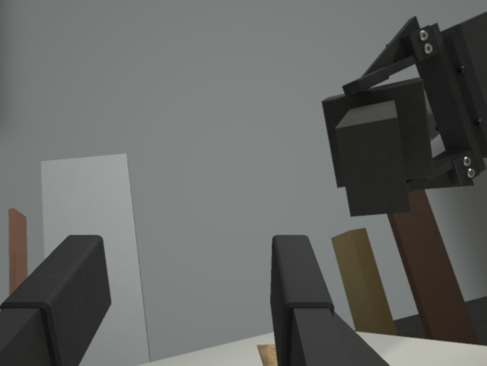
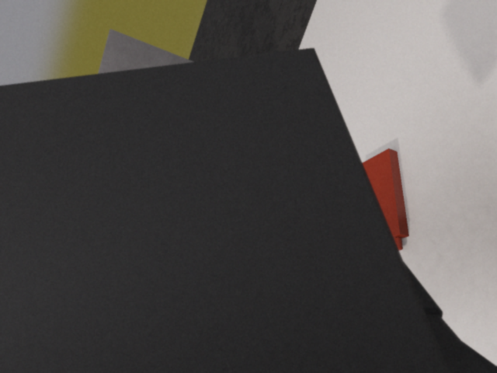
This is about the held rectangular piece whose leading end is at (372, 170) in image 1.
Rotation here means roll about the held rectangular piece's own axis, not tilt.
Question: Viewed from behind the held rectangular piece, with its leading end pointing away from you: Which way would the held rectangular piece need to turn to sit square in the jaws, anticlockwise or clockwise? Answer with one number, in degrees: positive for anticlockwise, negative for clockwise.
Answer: -11
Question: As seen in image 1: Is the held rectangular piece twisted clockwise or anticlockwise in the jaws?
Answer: Clockwise
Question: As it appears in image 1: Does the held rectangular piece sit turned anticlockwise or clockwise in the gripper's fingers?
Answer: Clockwise
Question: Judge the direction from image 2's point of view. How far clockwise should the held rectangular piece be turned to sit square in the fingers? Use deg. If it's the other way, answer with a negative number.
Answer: 11
